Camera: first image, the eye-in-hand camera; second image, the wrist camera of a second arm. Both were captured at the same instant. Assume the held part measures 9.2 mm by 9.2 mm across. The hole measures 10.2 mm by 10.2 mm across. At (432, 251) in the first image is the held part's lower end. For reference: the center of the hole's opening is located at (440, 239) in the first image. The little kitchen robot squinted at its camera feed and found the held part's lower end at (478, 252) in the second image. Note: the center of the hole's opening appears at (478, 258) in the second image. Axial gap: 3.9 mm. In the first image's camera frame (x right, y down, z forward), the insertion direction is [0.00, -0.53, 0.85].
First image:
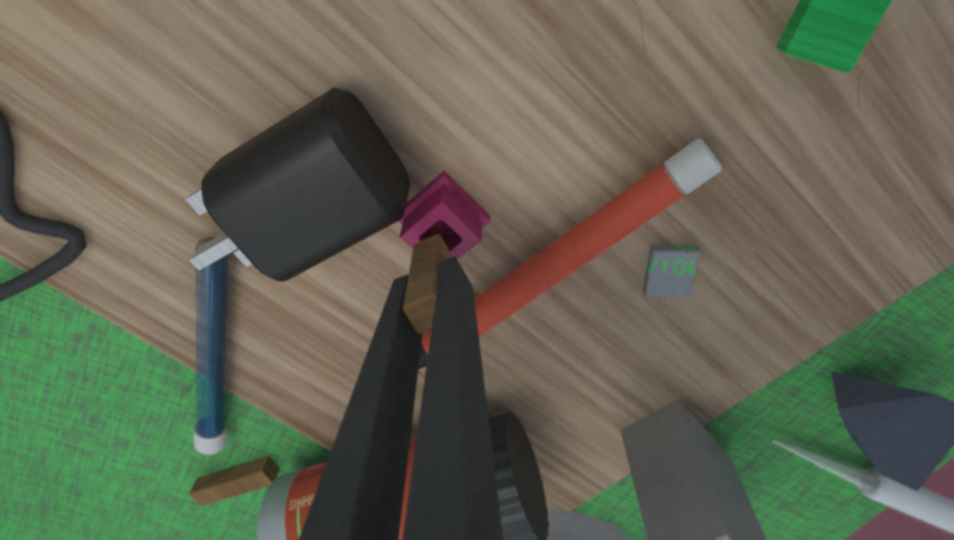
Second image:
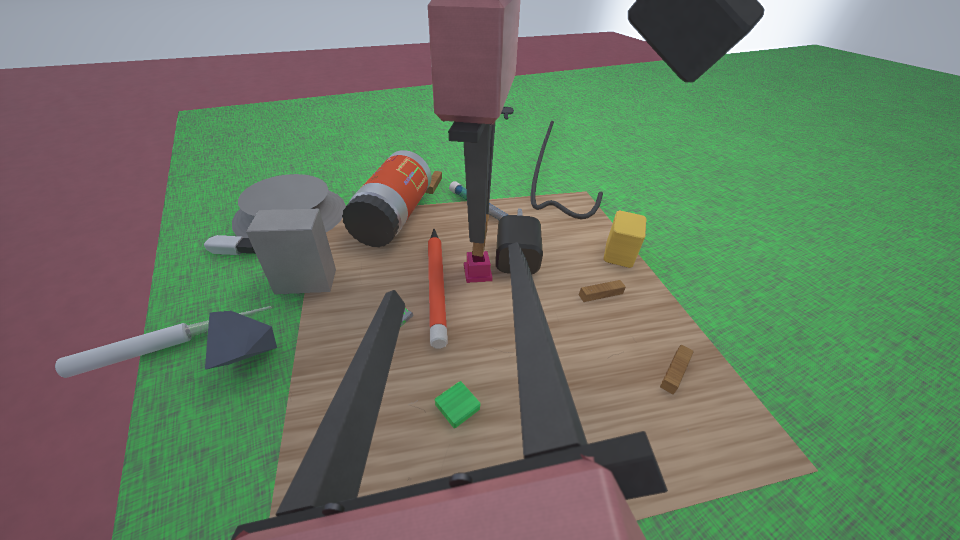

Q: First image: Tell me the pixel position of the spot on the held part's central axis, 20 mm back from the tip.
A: (429, 283)
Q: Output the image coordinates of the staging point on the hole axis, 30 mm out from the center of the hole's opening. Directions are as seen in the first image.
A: (434, 293)
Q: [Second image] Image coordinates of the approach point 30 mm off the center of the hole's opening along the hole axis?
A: (480, 228)
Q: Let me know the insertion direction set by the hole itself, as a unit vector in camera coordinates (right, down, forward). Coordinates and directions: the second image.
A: [-0.04, 0.74, 0.67]
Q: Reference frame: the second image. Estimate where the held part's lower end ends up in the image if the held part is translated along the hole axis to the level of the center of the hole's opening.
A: (477, 255)
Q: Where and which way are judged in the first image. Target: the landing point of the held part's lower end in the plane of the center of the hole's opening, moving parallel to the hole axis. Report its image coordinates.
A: (433, 245)
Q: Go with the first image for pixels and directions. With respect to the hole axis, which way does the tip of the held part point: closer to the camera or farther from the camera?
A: farther
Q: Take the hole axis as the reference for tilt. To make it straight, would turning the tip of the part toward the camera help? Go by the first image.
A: Yes
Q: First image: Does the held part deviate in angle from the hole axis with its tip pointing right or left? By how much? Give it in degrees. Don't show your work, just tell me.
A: 1° left
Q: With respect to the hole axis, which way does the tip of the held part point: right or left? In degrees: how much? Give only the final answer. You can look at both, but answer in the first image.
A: 1° left
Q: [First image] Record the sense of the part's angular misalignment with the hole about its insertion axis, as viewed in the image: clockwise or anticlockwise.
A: clockwise
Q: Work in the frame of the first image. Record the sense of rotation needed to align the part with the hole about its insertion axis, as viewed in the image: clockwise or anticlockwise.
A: anticlockwise
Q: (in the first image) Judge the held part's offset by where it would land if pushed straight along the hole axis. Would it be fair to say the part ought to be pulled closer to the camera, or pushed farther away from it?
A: pulled
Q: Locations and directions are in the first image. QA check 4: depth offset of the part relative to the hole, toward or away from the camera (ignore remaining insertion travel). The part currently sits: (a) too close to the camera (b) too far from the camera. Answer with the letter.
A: b
